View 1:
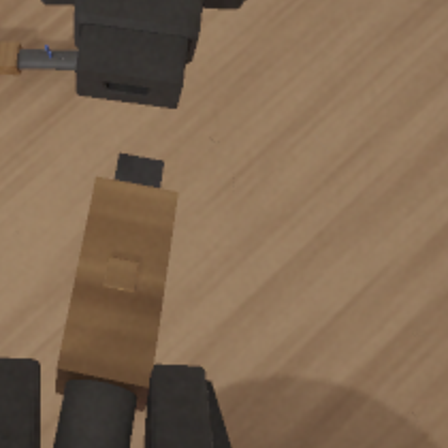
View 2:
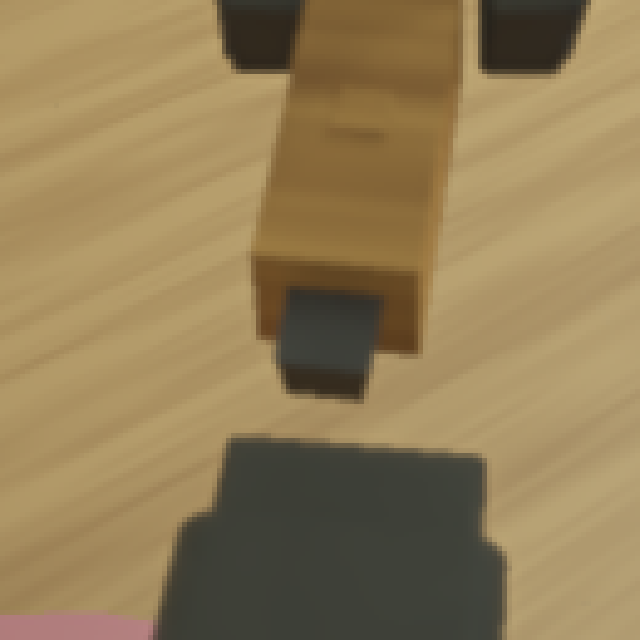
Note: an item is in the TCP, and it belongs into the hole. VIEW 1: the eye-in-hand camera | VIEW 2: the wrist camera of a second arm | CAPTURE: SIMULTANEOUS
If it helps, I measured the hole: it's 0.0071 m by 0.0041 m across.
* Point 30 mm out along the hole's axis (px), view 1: (98, 305)
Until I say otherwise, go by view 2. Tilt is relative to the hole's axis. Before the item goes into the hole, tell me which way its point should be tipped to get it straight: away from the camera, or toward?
Toward
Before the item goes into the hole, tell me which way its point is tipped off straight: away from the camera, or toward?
Away
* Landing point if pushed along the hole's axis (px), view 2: (301, 501)
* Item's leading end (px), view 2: (322, 383)
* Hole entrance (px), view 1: (127, 90)
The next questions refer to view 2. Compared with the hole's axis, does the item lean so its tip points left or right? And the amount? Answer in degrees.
Left, 0.5 degrees
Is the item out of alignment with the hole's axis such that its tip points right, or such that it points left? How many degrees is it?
Left, 0.5 degrees
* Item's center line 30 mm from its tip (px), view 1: (102, 381)
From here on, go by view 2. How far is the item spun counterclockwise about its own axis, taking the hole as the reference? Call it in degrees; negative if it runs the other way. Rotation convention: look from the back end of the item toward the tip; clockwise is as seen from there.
0.0
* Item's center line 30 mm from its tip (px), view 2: (387, 35)
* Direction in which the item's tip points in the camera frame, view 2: [-0.16, 0.64, -0.75]
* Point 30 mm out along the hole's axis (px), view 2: (399, 223)
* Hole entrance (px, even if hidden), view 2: (355, 525)
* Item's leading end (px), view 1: (140, 162)
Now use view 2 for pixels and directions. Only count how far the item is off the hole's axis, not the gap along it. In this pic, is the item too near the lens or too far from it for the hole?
Too near
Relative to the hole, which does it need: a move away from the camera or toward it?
away
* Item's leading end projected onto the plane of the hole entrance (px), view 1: (150, 90)
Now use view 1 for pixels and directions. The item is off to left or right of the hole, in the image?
Right
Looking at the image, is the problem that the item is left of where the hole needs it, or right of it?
It's right of it.
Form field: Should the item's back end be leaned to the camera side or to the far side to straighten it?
The back end should be leaned 16.0° to the far side.
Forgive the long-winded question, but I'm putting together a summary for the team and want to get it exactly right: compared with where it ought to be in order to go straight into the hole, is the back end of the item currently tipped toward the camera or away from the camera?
Toward
